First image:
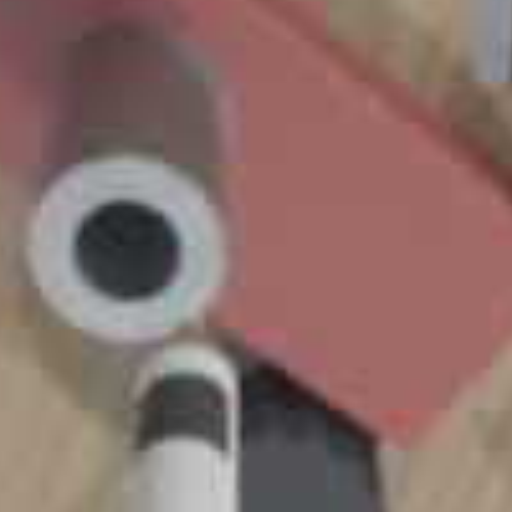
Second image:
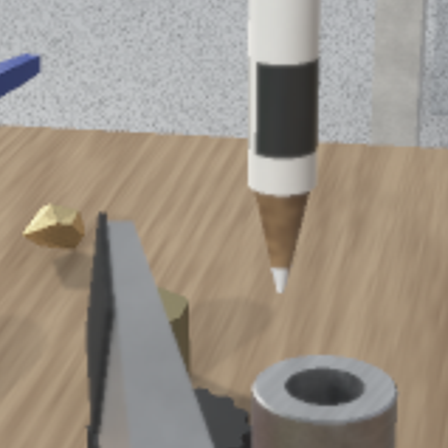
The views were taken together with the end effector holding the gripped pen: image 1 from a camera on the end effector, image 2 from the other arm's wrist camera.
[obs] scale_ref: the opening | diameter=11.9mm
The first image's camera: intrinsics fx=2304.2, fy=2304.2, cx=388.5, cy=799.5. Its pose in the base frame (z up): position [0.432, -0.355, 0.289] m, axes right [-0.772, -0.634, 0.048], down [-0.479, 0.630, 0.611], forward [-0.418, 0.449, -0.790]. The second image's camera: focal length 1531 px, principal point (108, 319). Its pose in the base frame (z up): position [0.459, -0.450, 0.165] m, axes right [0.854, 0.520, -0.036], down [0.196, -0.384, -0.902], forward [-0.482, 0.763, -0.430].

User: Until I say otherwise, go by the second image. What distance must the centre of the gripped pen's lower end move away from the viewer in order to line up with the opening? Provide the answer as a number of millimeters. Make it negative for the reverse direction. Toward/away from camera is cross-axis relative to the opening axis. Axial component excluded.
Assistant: 3
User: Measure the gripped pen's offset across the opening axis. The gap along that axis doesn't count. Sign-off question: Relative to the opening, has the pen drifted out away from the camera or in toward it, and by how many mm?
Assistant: In toward the camera, 3 mm
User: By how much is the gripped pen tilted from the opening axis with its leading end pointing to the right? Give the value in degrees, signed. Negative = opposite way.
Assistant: 0
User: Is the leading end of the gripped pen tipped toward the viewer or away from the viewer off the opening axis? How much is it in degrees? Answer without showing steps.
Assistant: 0 deg
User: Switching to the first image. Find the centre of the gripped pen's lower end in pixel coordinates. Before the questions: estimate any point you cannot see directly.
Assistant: (190, 312)
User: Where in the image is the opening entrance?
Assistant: (127, 251)
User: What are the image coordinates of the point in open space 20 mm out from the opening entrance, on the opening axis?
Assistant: (118, 336)
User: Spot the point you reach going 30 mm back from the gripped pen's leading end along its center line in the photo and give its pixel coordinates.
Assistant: (183, 458)
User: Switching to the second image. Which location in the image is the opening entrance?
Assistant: (324, 386)
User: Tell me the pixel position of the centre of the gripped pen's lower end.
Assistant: (280, 292)
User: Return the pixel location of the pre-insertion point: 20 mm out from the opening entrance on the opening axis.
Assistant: (328, 263)
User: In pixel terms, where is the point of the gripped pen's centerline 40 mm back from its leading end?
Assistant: (284, 17)
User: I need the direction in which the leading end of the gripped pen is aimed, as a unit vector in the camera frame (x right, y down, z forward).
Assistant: [0.04, 0.90, 0.43]
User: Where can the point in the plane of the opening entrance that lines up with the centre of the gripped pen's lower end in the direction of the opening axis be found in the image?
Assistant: (279, 393)
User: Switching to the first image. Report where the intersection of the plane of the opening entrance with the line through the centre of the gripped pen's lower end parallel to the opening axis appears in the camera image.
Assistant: (193, 244)
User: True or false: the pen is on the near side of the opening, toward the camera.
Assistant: True
